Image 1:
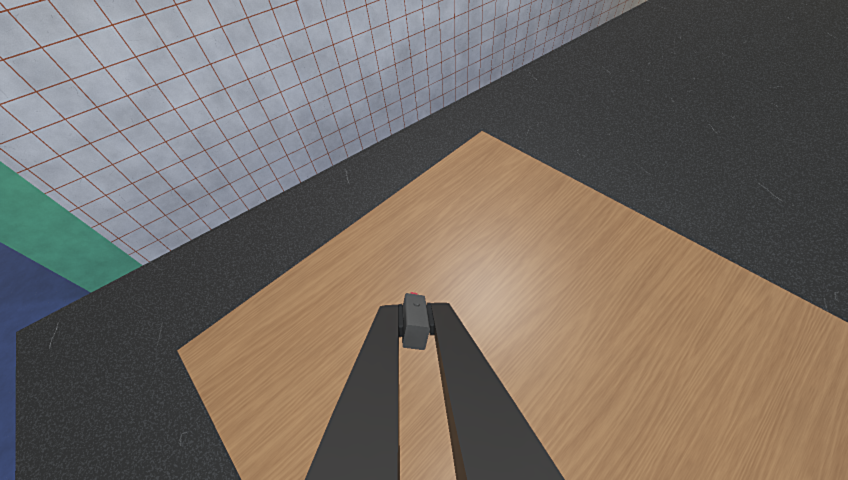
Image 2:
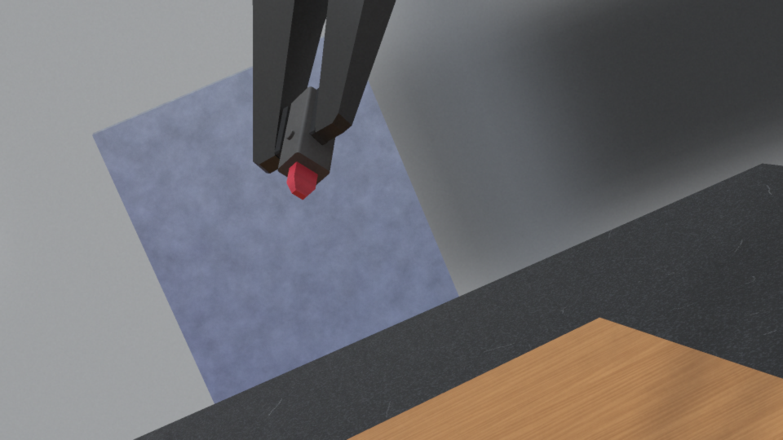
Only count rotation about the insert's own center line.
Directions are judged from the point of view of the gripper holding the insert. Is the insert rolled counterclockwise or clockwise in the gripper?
Clockwise

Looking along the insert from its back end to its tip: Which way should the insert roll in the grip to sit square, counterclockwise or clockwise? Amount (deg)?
Counterclockwise, 12°

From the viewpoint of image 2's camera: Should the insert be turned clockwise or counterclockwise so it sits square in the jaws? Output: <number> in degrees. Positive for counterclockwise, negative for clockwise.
-12
